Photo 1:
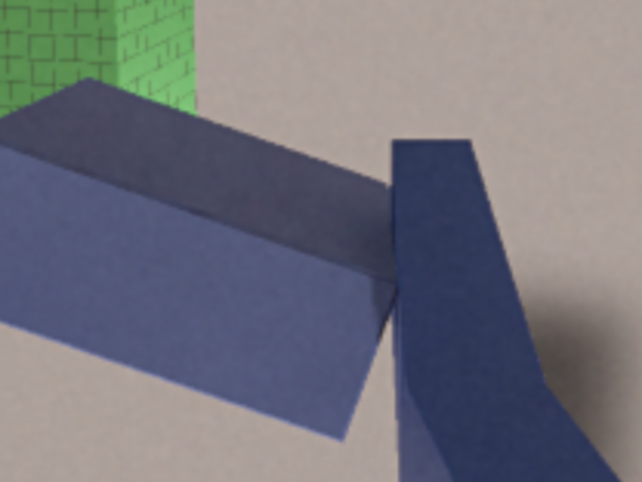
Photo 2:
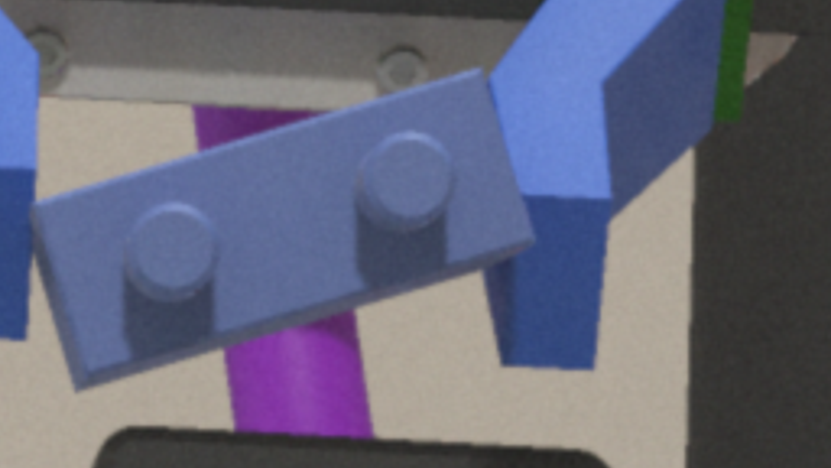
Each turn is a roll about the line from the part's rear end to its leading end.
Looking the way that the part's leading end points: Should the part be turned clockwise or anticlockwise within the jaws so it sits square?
Anticlockwise
